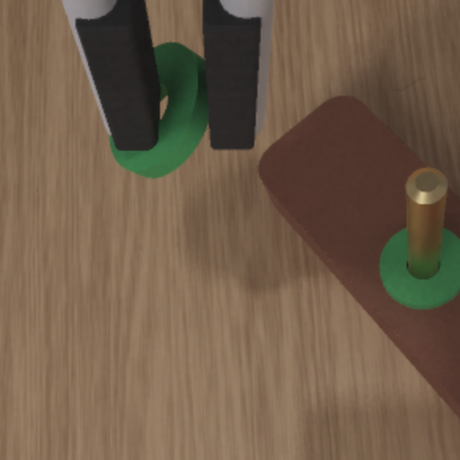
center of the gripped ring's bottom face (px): (168, 116)
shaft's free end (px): (426, 181)
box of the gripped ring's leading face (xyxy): [126, 53, 215, 179]
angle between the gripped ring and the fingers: 42°
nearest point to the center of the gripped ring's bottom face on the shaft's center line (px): (429, 104)
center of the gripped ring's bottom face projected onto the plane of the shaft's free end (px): (212, 185)
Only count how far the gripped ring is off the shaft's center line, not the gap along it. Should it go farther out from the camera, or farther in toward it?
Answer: Farther in toward the camera, 15.3 mm.
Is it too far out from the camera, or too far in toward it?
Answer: Too far out from the camera, 15.3 mm.
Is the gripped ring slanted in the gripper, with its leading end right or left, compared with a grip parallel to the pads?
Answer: right
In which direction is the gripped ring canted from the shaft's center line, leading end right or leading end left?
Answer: right
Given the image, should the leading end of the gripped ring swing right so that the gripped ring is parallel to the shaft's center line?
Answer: no
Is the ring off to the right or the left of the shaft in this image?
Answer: The left
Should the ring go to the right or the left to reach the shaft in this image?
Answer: The right
